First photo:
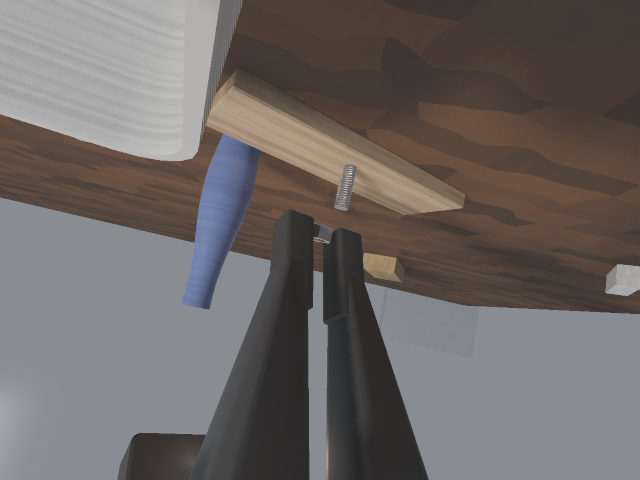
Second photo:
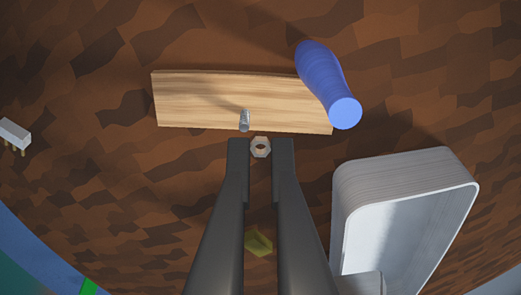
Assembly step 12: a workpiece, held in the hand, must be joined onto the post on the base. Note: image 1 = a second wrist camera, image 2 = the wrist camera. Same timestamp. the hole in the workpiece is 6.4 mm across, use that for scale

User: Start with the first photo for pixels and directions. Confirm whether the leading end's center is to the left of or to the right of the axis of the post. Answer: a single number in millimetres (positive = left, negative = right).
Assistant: 6.3

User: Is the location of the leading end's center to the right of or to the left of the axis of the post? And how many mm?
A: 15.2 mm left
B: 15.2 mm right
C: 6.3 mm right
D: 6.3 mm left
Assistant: D

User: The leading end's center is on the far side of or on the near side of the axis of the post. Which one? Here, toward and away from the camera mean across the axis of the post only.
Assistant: near side

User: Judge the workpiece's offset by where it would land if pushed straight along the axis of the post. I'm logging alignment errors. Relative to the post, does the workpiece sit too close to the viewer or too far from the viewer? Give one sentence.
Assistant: It sits too close to the viewer.
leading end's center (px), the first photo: x=320, y=226
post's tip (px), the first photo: x=341, y=208
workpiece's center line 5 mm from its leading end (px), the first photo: x=317, y=239
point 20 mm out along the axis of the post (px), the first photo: x=330, y=256
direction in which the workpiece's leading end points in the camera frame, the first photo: [0.24, -0.96, 0.14]
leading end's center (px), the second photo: x=260, y=144
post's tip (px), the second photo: x=243, y=127
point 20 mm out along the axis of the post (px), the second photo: x=241, y=149
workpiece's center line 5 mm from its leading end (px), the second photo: x=260, y=149
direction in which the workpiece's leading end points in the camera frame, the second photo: [0.00, -0.53, 0.85]
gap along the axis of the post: 10.7 mm
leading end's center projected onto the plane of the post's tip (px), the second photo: x=260, y=133
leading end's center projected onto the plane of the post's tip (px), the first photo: x=326, y=199
